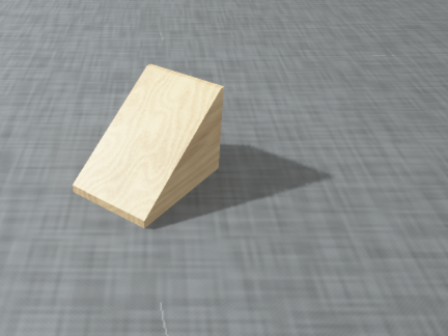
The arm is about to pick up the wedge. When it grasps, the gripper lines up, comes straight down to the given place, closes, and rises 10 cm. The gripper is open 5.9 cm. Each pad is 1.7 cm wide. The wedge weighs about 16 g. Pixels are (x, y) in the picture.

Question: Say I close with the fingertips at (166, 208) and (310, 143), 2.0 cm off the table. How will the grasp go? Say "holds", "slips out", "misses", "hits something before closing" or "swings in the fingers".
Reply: misses
